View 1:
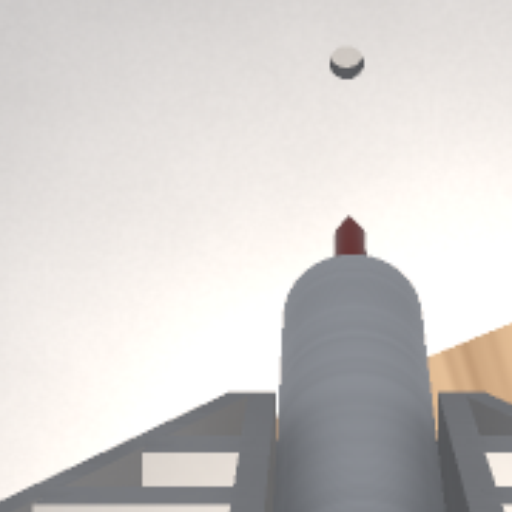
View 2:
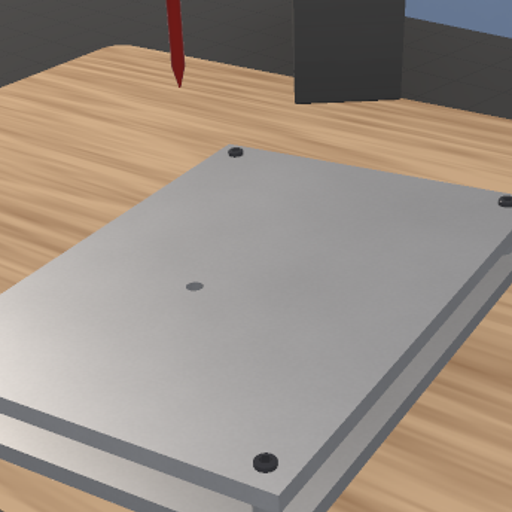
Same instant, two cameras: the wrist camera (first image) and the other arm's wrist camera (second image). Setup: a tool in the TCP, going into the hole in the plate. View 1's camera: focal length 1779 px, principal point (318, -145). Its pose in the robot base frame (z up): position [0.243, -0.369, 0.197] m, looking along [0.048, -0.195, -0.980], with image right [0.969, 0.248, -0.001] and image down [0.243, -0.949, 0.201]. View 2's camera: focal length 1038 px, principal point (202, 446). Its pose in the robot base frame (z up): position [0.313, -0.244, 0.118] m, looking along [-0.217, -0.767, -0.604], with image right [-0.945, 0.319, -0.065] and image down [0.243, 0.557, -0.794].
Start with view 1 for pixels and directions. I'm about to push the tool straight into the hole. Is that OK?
Yes. It's lined up and straight, so slide it straight in.

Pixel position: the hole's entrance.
(346, 62)

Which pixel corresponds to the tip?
(349, 217)

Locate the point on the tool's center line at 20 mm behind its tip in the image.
(352, 328)

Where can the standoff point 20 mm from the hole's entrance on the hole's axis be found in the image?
(349, 128)

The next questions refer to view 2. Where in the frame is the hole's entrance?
(194, 286)

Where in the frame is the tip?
(179, 87)

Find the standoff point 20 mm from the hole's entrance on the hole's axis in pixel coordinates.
(187, 194)

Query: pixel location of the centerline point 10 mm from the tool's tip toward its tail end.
(175, 30)

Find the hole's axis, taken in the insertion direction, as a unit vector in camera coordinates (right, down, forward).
[0.07, 0.79, 0.60]

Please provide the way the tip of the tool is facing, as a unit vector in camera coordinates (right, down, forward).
[0.07, 0.80, 0.60]

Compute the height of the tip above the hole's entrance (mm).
40.6

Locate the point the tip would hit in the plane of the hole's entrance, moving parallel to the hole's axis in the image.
(195, 285)

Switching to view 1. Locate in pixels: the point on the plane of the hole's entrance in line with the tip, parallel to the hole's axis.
(343, 65)

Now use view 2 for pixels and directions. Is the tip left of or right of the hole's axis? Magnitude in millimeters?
0.2 mm right

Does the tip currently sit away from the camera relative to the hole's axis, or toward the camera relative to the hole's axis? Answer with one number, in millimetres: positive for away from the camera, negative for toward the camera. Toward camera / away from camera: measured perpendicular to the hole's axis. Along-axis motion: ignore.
0.4
